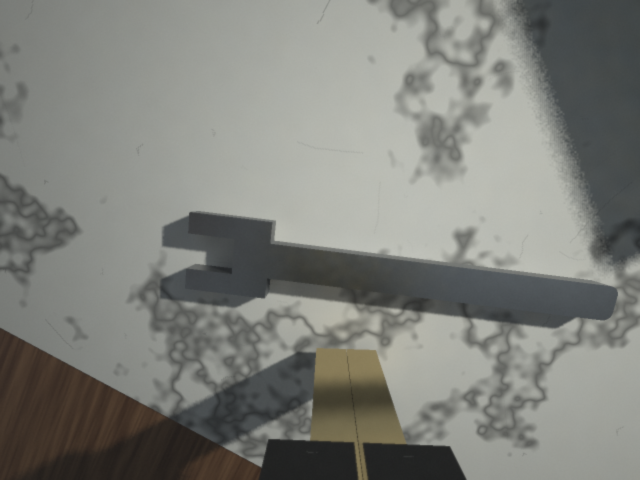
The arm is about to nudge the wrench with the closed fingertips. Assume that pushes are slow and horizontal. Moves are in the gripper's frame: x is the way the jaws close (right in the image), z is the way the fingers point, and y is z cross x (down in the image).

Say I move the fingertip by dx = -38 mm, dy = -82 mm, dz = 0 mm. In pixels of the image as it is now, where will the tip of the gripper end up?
[257, 165]

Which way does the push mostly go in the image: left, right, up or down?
up

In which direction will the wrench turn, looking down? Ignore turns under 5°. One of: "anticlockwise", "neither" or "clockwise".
clockwise
